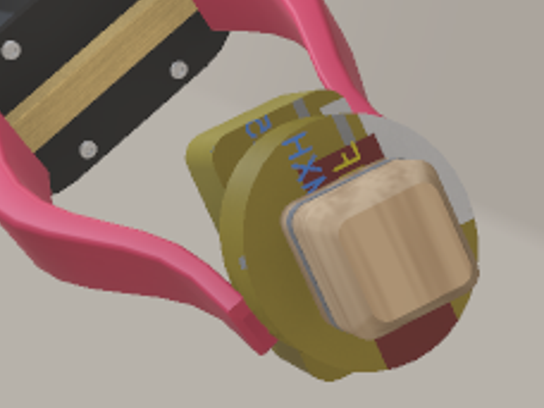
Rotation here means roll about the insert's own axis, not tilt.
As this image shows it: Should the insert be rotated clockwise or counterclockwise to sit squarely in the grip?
Counterclockwise
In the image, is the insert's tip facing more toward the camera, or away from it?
Toward
